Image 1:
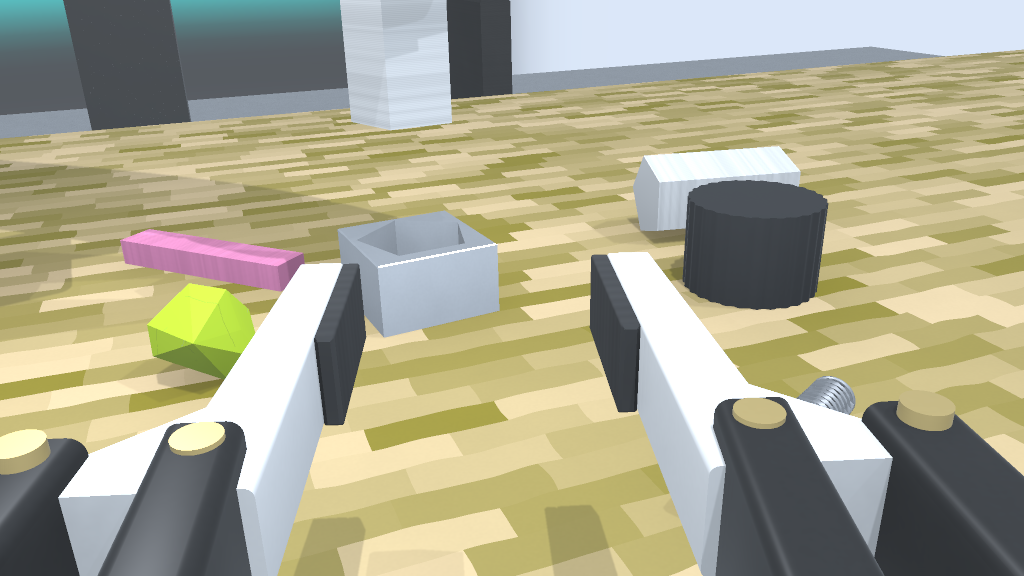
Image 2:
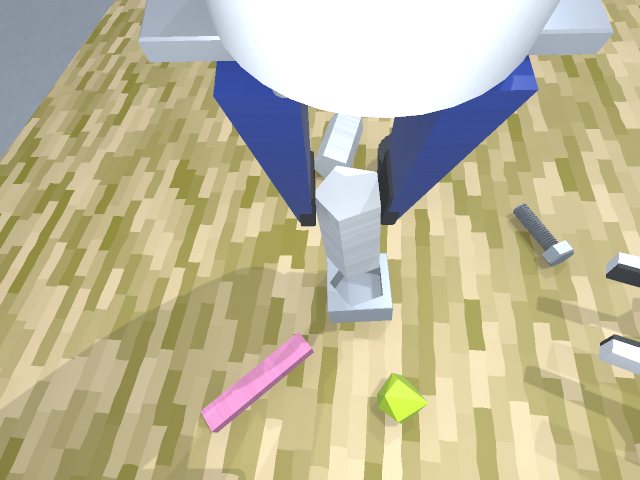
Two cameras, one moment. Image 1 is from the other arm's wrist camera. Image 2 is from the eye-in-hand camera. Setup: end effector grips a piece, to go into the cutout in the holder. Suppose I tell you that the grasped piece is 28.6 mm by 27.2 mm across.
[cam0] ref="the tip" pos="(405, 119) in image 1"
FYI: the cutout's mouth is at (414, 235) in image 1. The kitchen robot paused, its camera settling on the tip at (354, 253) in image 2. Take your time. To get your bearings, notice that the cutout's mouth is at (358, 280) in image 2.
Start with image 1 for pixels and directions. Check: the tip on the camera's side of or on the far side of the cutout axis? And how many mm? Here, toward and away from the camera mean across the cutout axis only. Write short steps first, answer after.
Image 1: tip at (405, 119), cutout at (414, 235)
Image 2: tip at (354, 253), cutout at (358, 280)
Let g be the gap along the axis, d the offset away from image 1's camera, and s the offset to the right in image 1
s ≈ -0.2 mm
In image 1 it looks 32.7 mm out along the axis: 0.95 g + 0.32 d = 32.7
In image 2 it looks -0.5 mm across the axis (right is positive): -0.93 d + 0.36 s = -0.5
Solving: g = 34.3 mm, d = 0.5 mm
Answer: far side, 0.5 mm
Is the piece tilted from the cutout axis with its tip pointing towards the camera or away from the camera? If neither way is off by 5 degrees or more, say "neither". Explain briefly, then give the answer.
If it were straight, the piece would be seen about 79° from end-on
It's seen about 79° from end-on
Its upper end leans 79 - 79 = 0°
Answer: neither
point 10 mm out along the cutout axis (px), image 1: (412, 203)
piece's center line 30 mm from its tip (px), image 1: (397, 6)
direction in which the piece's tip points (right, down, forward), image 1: [0.02, 0.92, 0.39]
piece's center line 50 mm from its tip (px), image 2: (349, 195)
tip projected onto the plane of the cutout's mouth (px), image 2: (357, 281)
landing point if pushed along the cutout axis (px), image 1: (414, 235)
